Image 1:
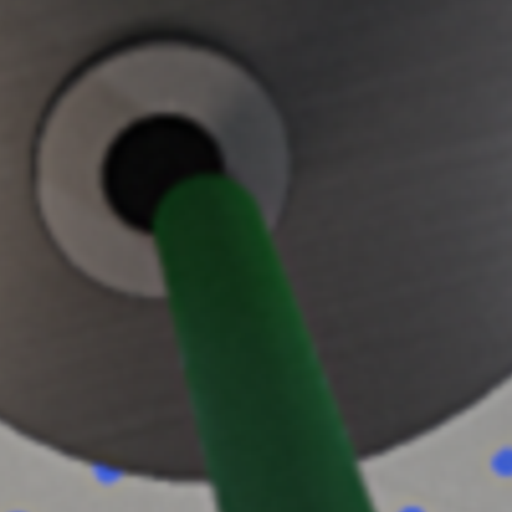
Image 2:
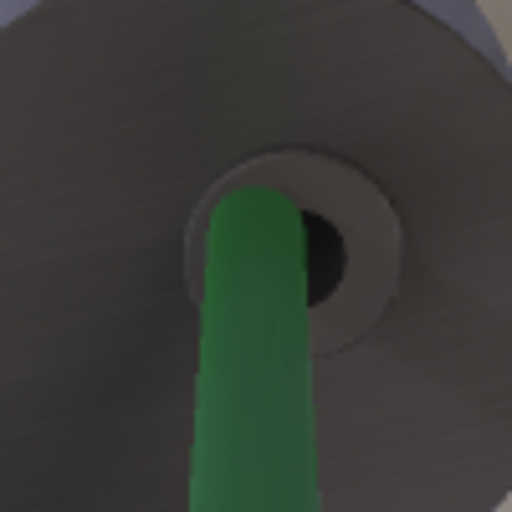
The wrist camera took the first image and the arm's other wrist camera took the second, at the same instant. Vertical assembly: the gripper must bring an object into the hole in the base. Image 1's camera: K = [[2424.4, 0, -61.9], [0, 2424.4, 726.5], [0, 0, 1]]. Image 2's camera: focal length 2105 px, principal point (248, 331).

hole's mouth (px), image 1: (162, 175)
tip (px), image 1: (208, 229)
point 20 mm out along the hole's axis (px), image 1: (179, 249)
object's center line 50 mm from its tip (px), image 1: (277, 455)
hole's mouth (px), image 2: (293, 259)
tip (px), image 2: (256, 231)
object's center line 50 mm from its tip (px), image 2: (254, 461)
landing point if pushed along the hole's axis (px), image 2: (255, 222)
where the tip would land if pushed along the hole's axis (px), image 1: (205, 220)
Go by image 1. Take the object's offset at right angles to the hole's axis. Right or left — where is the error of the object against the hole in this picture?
Right
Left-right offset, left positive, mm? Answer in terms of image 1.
-2 mm
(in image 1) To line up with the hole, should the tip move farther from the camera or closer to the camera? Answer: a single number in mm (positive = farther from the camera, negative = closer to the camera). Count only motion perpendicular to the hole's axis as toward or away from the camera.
-5
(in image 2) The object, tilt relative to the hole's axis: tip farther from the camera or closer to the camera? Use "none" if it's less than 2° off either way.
none
